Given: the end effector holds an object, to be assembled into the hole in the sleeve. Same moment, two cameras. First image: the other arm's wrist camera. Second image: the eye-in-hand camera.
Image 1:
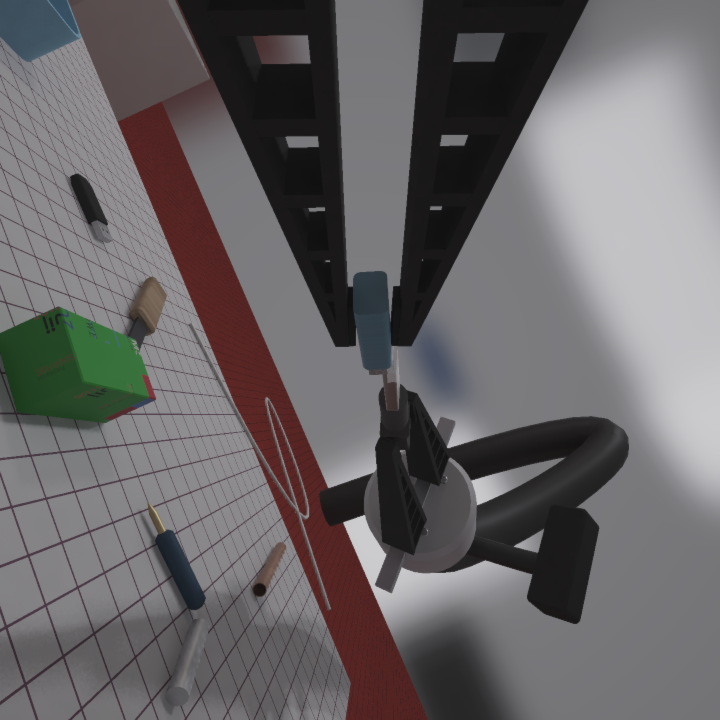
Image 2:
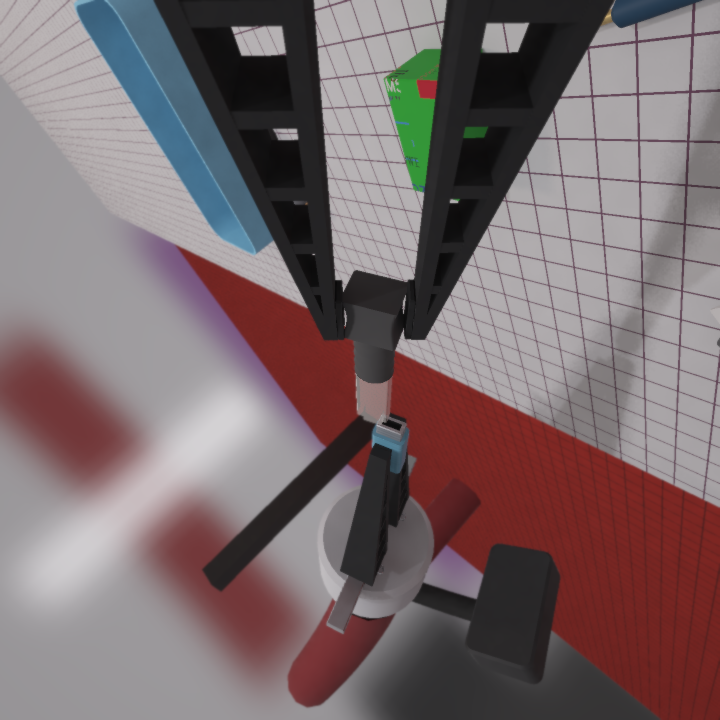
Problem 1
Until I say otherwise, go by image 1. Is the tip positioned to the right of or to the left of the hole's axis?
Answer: right

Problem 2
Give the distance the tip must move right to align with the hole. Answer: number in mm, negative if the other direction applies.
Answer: -4

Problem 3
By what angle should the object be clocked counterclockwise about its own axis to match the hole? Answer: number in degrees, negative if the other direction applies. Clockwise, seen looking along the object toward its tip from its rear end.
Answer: -5

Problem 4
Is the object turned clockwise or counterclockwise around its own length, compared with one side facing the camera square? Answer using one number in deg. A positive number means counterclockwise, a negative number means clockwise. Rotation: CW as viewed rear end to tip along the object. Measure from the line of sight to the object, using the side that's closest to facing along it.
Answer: 7

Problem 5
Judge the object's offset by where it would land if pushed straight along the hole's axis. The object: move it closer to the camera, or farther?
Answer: Closer

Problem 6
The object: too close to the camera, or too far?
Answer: Too far

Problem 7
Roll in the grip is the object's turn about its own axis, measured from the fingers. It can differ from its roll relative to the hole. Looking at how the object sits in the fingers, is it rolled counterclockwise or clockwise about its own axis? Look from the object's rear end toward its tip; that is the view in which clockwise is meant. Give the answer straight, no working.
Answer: clockwise

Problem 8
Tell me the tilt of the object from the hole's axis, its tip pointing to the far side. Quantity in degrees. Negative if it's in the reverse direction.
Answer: 0

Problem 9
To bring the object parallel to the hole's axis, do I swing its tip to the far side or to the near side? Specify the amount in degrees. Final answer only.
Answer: 0°
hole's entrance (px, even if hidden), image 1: x=378, y=360
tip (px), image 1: x=389, y=349
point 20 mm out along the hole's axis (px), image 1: x=381, y=389
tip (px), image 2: x=373, y=419
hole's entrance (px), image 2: x=391, y=424
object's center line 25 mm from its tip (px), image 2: x=373, y=385
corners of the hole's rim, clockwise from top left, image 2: x=383, y=417, x=401, y=424, x=399, y=430, x=381, y=423
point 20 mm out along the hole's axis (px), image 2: x=393, y=397
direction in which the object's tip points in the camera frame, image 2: [0.02, 0.58, 0.82]
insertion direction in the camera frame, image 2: [0.01, 0.58, 0.82]
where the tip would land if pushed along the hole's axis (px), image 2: x=373, y=425
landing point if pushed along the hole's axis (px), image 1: x=388, y=342

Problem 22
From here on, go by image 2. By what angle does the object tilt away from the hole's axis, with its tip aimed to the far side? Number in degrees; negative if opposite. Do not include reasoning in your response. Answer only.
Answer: 0

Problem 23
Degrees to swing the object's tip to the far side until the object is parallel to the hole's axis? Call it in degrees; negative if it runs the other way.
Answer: 0

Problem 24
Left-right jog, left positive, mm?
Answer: -7 mm

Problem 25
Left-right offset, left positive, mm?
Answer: 7 mm
